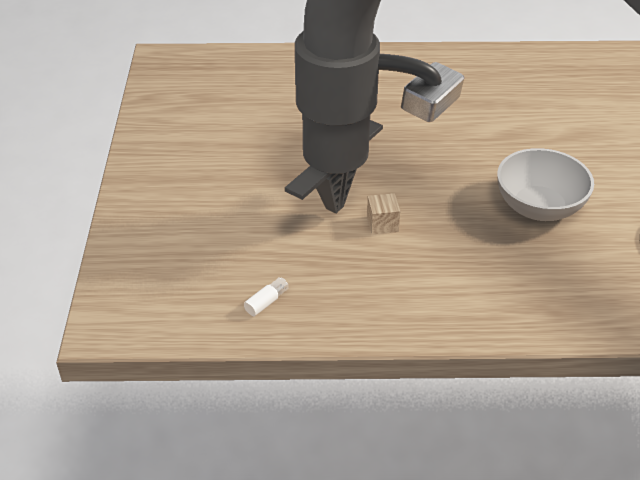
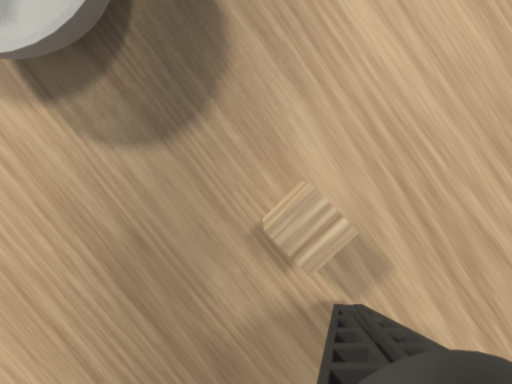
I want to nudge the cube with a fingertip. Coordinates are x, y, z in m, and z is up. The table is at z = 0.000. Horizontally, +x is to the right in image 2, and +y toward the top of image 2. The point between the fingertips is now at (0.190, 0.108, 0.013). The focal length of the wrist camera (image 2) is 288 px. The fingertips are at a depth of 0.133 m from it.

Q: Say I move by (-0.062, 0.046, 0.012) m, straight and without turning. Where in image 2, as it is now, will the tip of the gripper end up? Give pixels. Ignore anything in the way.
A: (207, 225)

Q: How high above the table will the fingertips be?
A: 0.025 m

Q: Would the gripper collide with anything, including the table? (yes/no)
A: yes

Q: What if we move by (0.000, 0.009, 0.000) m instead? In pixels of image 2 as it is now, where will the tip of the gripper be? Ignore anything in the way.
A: (348, 297)
